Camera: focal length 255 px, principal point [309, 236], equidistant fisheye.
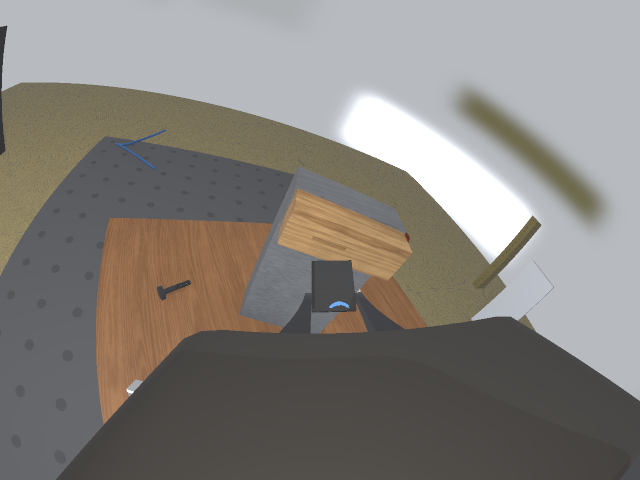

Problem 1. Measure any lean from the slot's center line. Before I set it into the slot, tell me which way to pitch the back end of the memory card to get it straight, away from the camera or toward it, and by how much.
Toward the camera by 15.1°
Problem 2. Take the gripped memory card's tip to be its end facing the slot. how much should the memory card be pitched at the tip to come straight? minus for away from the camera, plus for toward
-15.1°
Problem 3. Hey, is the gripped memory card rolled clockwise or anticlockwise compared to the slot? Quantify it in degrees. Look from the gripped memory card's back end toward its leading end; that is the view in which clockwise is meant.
24.8° anticlockwise
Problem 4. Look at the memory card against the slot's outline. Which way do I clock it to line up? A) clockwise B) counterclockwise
A
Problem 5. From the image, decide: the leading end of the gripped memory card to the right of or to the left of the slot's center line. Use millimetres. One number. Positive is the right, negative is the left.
0.5
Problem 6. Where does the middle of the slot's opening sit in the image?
[329, 243]
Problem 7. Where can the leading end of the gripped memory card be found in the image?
[331, 261]
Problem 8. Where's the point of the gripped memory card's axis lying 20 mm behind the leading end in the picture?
[333, 291]
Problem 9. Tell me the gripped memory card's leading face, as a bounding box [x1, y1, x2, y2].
[311, 260, 351, 262]
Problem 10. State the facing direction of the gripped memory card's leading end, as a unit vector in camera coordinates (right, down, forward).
[0.00, -0.79, 0.61]
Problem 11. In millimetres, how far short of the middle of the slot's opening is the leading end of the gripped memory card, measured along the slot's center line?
18.0 mm
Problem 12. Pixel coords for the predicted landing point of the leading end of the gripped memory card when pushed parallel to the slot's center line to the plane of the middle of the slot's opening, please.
[329, 242]
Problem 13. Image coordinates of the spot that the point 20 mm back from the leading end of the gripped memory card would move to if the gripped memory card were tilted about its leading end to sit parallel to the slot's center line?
[333, 286]
